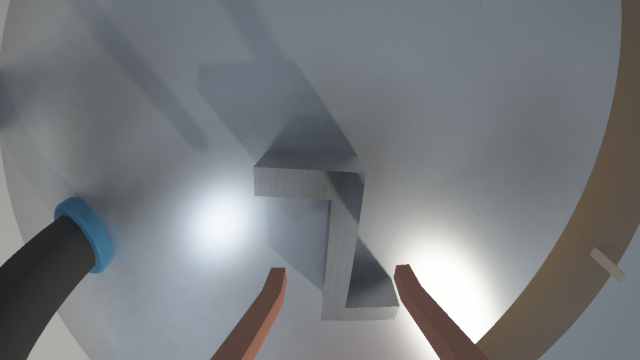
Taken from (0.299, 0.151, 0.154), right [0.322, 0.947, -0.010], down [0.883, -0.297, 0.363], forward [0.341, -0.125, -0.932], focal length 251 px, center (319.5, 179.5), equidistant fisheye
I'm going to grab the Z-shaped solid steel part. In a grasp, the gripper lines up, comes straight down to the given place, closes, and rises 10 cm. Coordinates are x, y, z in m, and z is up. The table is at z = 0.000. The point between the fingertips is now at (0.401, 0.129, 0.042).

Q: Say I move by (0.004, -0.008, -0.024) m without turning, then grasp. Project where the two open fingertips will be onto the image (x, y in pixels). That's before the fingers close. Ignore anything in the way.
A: (282, 257) and (376, 256)

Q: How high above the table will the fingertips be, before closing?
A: 0.018 m

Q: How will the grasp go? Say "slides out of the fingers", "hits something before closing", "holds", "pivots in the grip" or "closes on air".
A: holds
